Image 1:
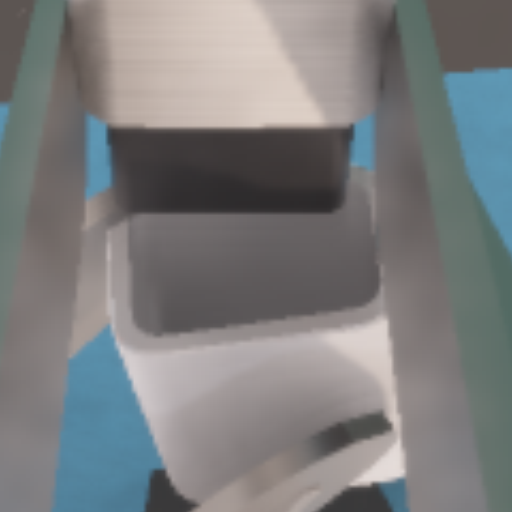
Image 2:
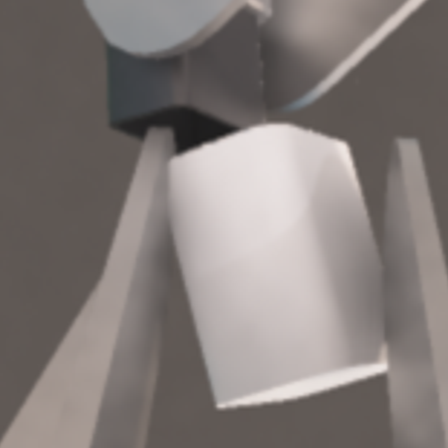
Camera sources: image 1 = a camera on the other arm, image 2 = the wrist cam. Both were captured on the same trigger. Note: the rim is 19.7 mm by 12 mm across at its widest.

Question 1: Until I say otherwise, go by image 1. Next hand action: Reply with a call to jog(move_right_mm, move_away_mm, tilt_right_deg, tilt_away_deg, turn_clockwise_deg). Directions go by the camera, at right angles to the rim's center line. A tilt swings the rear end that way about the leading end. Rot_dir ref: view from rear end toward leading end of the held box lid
jog(-2.0, 7.9, -9, 7, -4)
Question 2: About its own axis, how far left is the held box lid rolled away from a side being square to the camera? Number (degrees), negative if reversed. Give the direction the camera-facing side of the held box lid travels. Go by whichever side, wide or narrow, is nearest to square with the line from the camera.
8
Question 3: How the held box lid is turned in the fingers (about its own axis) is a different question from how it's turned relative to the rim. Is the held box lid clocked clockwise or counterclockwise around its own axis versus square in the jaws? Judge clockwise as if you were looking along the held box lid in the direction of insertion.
counterclockwise
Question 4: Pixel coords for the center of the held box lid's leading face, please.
(251, 257)
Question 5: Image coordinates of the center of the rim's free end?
(229, 151)
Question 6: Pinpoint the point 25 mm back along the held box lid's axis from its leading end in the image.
(289, 398)
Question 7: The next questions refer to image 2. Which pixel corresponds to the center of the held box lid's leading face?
(254, 157)
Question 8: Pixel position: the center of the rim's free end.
(189, 134)
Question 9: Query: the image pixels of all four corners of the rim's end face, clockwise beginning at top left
(102, 124), (184, 101), (272, 142), (194, 162)
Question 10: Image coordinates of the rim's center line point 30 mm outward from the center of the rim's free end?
(204, 375)
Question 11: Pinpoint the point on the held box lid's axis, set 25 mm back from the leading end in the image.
(309, 357)
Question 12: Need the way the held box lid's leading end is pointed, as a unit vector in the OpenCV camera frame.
[-0.26, -0.90, 0.36]
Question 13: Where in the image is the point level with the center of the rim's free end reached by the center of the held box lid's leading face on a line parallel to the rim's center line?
(252, 123)
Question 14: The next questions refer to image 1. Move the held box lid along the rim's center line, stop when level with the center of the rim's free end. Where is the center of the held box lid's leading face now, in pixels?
(252, 233)
